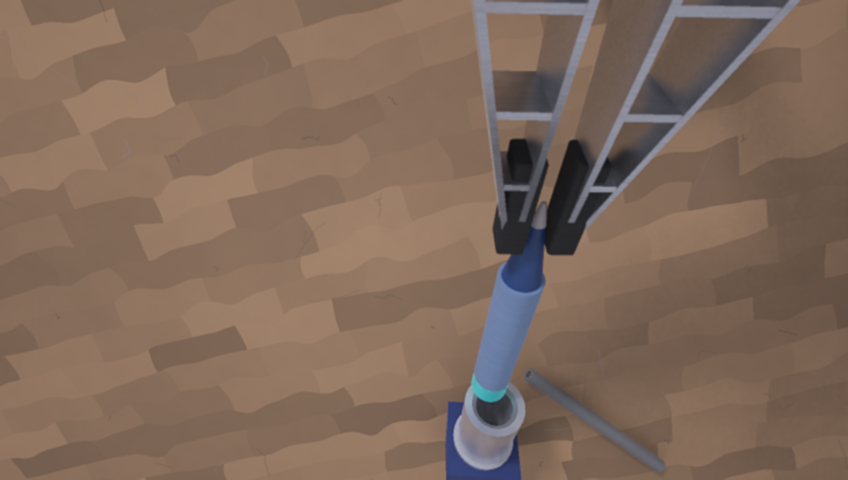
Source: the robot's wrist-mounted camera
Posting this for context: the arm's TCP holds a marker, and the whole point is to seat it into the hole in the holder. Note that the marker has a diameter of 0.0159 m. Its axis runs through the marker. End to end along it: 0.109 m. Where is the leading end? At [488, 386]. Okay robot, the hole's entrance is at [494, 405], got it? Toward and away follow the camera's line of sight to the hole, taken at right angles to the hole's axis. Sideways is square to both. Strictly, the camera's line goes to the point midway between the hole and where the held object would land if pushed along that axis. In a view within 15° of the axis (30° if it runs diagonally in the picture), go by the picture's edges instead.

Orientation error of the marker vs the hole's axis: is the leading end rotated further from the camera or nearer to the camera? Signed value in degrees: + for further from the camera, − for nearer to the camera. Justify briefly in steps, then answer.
Leading end at [488, 386]
50 mm back along its center line: [507, 323]
If it were straight, that would be at [506, 329]
The difference has a component of 5.8 px further from the camera
At about 2.23 px/mm, that's 5.8 / 2.23 = 2.6 mm
Its rear end leans asin(2.6 / 50) = 3° that way, so its leading end points nearer to the camera
So: -3
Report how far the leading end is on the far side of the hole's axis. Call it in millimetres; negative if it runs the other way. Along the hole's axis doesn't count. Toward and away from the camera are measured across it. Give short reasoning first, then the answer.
Leading end at [488, 386], hole at [494, 405]
Gap along the axis ≈ 0.5 mm
Pushed straight in, it lands at [488, 386]
Its miss has a component of 14.3 px further from the camera
Scale that way ≈ 2.08 px/mm
Offset = 14.3 / 2.08 = 6.9 mm
So: 6.9
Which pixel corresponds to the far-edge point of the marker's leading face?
[492, 373]
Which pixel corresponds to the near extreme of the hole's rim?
[489, 422]
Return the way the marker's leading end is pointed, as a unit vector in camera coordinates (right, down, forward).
[-0.03, 0.72, 0.69]
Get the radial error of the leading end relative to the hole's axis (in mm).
8.8 mm
